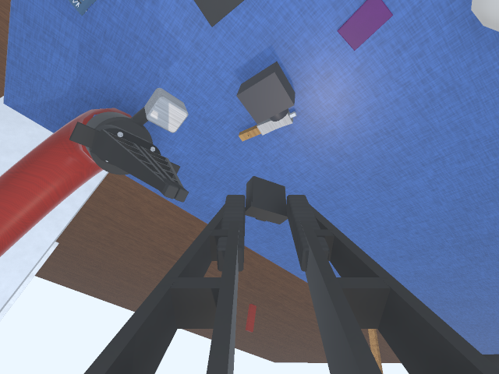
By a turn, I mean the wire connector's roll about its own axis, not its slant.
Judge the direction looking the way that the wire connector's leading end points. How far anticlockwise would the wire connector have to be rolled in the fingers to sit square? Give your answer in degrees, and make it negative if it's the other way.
27

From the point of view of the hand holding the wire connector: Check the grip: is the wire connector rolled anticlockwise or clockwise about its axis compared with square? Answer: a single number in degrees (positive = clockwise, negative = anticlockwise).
27
